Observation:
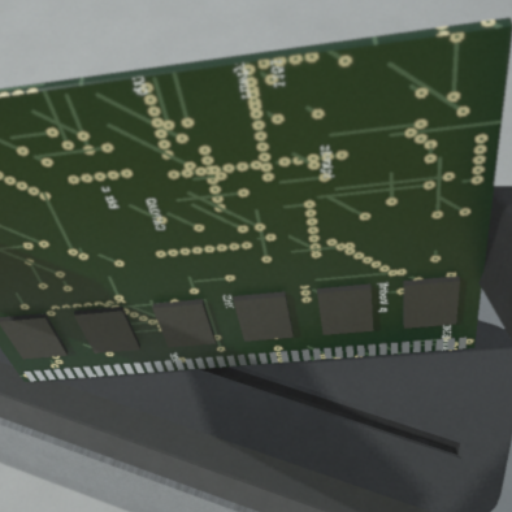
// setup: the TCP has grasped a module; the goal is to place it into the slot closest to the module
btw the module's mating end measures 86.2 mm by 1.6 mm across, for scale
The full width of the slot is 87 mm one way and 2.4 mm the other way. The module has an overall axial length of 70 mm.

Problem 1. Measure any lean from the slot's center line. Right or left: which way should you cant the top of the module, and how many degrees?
Right, 7 degrees
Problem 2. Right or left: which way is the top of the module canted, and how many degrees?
Left, 7 degrees
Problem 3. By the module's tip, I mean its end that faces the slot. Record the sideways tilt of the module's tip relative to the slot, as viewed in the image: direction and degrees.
Right, 7°
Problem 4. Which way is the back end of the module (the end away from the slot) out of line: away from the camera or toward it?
Away from the camera
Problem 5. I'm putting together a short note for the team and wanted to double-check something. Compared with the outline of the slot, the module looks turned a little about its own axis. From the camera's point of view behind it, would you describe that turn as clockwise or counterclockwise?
Counterclockwise
